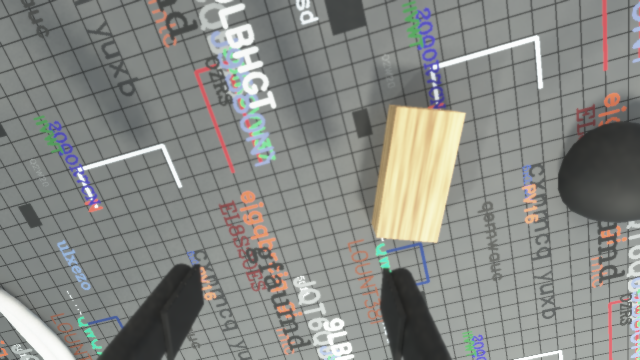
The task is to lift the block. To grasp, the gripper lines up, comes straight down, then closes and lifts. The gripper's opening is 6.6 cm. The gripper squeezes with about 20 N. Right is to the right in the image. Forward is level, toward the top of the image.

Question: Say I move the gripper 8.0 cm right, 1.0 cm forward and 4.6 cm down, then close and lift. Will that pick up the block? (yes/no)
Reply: no

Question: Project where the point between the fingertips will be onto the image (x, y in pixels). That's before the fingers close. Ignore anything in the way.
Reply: [459, 212]

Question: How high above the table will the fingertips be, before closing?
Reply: 0.3 cm

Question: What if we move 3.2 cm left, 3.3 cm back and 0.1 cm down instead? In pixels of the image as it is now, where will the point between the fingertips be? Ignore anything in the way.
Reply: [215, 353]

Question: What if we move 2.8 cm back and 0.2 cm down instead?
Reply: [294, 342]

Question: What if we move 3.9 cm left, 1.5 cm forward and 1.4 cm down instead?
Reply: [195, 231]

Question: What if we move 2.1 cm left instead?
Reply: [235, 285]

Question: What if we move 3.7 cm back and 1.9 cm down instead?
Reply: [298, 328]

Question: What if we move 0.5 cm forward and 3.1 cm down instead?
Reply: [297, 234]

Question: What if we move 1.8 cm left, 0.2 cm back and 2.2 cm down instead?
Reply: [256, 257]
